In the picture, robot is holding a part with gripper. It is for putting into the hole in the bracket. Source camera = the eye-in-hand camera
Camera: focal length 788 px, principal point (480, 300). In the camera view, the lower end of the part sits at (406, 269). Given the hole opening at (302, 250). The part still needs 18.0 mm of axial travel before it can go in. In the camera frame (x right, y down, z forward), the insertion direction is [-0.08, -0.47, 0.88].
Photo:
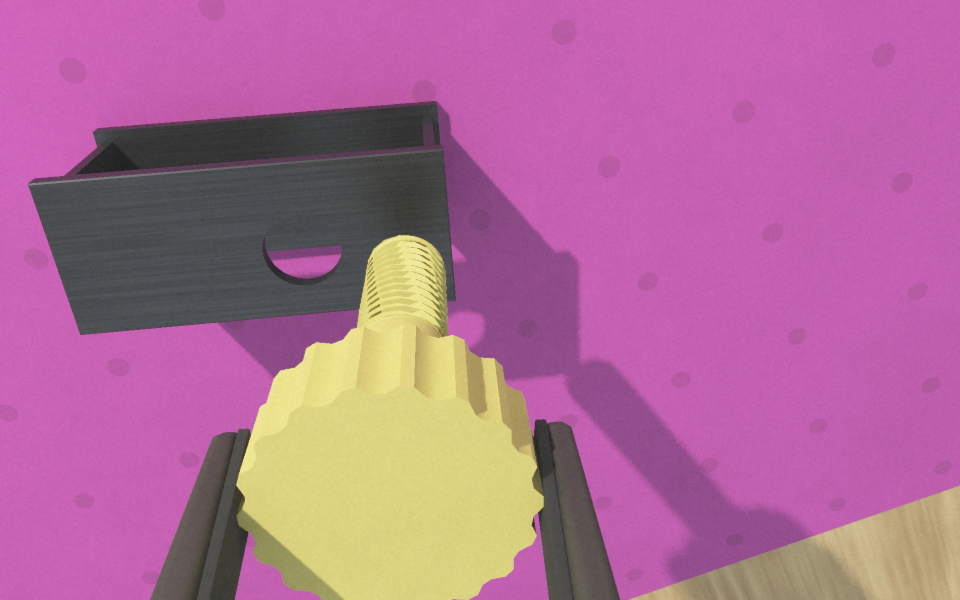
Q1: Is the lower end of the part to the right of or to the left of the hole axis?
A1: right
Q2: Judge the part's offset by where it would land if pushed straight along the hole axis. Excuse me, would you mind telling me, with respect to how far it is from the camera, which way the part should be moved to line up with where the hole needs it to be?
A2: Farther from the camera
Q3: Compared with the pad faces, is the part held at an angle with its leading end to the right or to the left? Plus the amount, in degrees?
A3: left, 0.3°
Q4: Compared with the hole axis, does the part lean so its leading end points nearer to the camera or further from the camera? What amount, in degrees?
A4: nearer, 1.5°
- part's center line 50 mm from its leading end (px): (399, 385)
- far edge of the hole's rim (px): (298, 285)
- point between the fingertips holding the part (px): (395, 444)
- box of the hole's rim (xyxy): [262, 214, 341, 285]
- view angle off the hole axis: 25.3°
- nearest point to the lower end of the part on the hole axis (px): (293, 280)
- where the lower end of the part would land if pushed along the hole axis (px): (406, 240)
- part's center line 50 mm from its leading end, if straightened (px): (406, 380)
